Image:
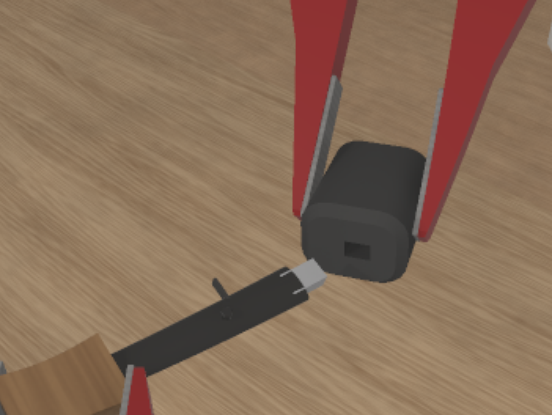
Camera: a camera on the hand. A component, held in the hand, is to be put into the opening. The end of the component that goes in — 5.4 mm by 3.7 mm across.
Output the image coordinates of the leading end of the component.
[318, 271]
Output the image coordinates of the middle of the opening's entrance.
[357, 250]
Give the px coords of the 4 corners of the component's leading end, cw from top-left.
[313, 258], [327, 276], [323, 284], [309, 266]
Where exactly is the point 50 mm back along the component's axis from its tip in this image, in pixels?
[115, 371]
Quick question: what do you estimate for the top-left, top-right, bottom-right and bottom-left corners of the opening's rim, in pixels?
[344, 241], [370, 245], [370, 260], [344, 255]
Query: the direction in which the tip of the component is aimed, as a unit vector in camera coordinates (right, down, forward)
[0.80, -0.26, 0.53]
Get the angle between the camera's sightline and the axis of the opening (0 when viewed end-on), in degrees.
42 degrees
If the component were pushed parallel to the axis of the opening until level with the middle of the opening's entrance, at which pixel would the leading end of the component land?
[330, 246]
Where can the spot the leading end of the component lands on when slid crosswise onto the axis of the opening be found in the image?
[345, 276]
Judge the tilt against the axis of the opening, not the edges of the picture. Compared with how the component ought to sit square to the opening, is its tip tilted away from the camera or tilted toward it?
Toward it
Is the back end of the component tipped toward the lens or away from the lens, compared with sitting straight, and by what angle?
Away from the lens, 12°
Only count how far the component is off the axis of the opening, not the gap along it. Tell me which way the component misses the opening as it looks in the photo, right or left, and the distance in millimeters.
Left, 6 millimeters
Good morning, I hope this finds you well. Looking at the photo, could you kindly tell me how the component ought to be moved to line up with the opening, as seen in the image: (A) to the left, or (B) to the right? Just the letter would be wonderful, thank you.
B
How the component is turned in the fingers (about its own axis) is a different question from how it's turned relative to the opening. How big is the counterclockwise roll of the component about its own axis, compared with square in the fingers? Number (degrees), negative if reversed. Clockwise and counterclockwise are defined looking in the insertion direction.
-22
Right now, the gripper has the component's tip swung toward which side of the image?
Right
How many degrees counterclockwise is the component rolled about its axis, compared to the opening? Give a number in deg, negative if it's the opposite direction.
-22
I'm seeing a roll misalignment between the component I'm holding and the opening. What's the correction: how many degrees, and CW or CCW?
22° CCW
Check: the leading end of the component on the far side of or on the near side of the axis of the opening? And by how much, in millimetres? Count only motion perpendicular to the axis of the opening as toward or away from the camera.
far side, 2 mm
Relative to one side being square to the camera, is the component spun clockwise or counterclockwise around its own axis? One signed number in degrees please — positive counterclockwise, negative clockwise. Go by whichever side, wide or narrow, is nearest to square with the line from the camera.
20
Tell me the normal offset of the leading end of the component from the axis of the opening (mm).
6 mm
